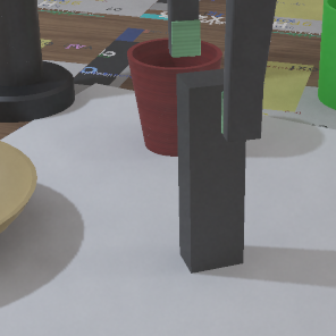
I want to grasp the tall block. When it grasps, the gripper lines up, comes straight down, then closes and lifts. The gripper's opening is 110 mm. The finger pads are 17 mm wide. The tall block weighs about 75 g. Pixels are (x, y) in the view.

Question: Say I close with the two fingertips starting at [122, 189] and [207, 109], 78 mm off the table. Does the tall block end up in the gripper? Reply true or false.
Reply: false
